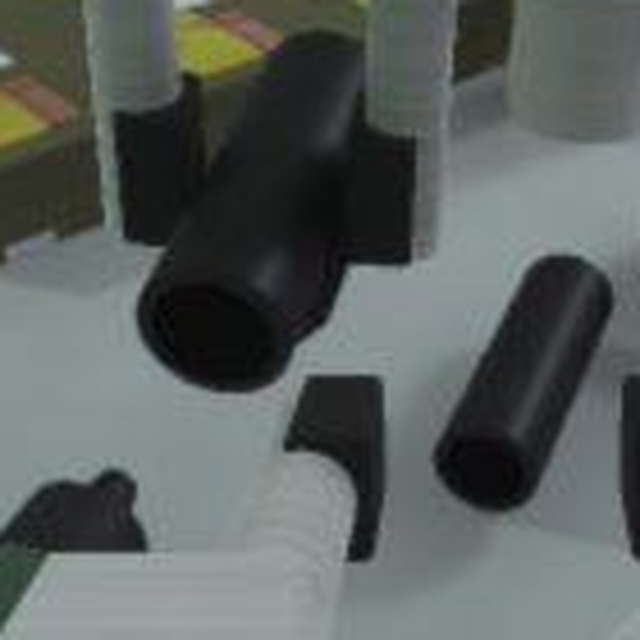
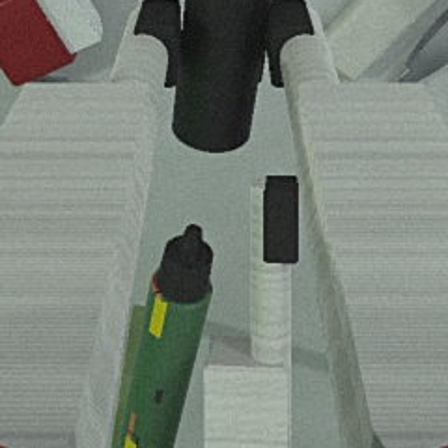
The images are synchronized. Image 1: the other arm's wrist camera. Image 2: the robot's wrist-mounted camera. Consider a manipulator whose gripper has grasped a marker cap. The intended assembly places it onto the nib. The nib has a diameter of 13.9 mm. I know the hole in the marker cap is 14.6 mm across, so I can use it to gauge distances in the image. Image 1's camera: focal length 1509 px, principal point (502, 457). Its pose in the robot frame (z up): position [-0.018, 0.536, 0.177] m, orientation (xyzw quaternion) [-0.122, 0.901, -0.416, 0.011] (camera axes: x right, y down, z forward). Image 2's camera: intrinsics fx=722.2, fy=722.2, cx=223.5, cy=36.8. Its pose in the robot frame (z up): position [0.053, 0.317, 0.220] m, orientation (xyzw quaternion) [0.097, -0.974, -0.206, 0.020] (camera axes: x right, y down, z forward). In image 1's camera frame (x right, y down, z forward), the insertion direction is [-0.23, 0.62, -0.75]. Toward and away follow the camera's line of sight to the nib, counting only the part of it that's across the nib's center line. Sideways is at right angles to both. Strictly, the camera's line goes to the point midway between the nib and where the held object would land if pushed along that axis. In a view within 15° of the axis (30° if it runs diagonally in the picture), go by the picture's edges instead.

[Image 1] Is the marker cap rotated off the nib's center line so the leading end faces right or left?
right
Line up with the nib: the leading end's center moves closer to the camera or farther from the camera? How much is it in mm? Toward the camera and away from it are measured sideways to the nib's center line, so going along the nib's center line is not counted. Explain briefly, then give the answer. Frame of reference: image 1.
Image 1: leading end at (213, 334), nib at (118, 484)
Image 2: leading end at (211, 129), nib at (194, 229)
Let g be the gap along the axis, d the offset away from image 1's camera, and s the offset to the right in image 1
s ≈ -0.4 mm
In image 1 it looks 20.1 mm out along the axis: 0.75 g - 0.66 d = 20.1
In image 2 it looks 23.1 mm out along the axis: 0.78 g + 0.51 d + 0.35 s = 23.1
Solving: g = 28.5 mm, d = 2.0 mm
=> 2.0 mm closer
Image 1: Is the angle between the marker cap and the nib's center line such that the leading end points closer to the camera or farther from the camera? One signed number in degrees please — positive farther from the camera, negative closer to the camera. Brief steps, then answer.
Leading end at (213, 334)
50 mm back along its center line: (318, 109)
If it were straight, that would be at (346, 132)
The difference has a component of 3.6 px closer to the camera
At about 6.05 px/mm, that's 3.6 / 6.05 = 0.6 mm
Its back end leans asin(0.6 / 50) = 1° that way, so its leading end points farther from the camera
=> 1
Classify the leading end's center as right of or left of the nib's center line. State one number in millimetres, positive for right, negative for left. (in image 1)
-0.4
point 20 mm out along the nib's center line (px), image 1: (194, 368)
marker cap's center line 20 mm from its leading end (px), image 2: (220, 56)
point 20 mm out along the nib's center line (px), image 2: (209, 163)
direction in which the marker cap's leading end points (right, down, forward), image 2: [-0.12, 0.88, 0.45]
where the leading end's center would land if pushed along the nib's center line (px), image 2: (189, 225)
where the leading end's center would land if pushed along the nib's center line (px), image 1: (108, 492)
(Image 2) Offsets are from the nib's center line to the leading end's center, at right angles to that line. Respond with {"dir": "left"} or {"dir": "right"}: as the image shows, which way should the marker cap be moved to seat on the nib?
{"dir": "right"}
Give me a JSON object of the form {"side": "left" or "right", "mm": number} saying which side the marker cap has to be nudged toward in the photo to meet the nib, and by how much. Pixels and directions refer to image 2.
{"side": "right", "mm": 1.4}
